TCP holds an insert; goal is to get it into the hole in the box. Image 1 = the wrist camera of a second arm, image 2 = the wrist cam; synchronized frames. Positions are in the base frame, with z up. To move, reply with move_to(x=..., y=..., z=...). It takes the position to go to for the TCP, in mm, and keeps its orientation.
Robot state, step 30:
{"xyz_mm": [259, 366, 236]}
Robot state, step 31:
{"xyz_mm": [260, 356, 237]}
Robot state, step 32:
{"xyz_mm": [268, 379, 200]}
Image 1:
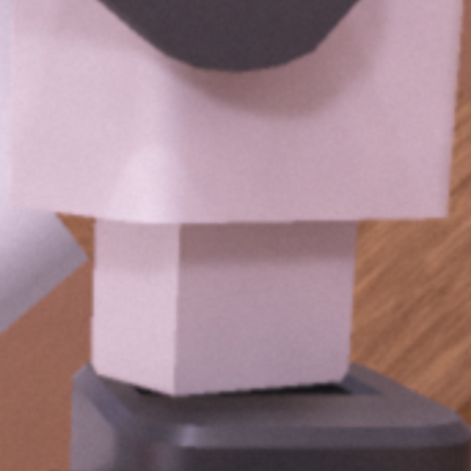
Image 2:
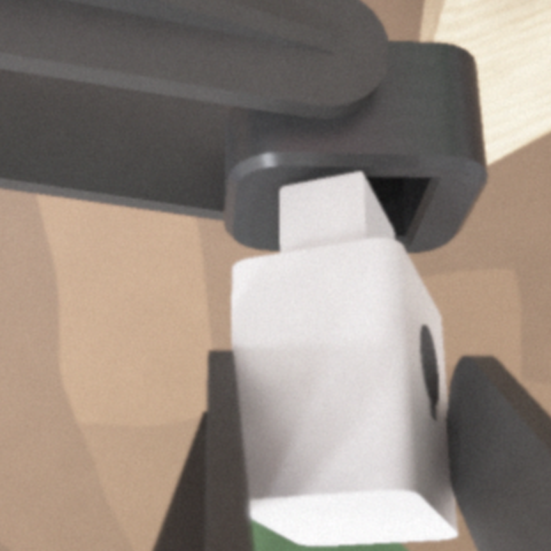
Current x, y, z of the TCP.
[268, 379, 200]
